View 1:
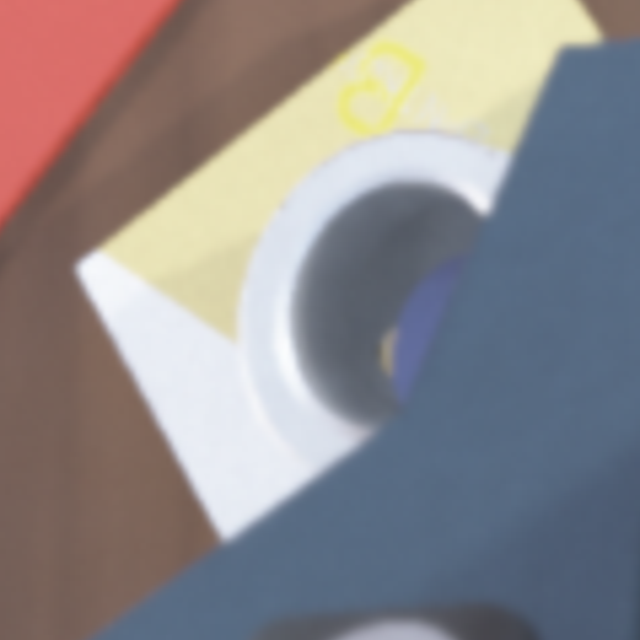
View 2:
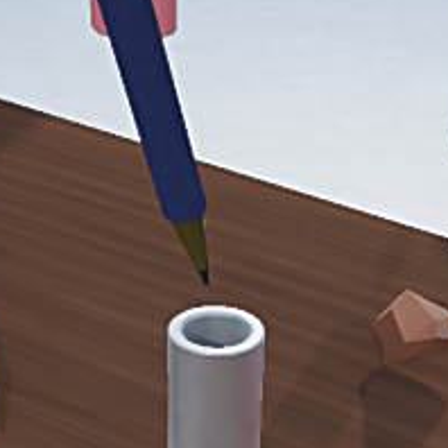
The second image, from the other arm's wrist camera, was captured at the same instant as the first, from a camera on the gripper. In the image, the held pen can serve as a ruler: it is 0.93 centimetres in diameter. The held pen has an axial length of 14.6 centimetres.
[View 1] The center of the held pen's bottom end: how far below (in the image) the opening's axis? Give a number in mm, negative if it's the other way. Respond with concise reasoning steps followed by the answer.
Leading end at x=382, y=352, opening at x=398, y=301
Gap along the axis ≈ 10.2 mm
Pushed straight in, it lands at x=395, y=350
Its miss has a component of 49.8 px down in the image
Scale that way ≈ 17.3 px/mm
Offset = 49.8 / 17.3 = 2.9 mm
Answer: 2.9
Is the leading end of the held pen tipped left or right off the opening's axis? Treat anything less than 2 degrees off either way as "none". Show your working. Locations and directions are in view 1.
Leading end at x=382, y=352
10 mm back along its center line: x=423, y=349
If it were straight, that would be at x=368, y=353
The difference has a component of 53.8 px right
At about 16.86 px/mm, that's 53.8 / 16.86 = 3.2 mm
Its tail end leans asin(3.2 / 10) = 19° that way, so its leading end points left
Answer: left
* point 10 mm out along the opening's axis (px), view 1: x=385, y=299
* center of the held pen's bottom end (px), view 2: x=206, y=284
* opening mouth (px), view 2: x=216, y=329
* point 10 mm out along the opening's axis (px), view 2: x=216, y=289
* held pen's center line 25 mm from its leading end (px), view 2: x=180, y=193
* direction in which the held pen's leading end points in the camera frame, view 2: [0.11, 0.66, 0.75]
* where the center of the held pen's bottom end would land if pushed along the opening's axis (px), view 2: x=206, y=324
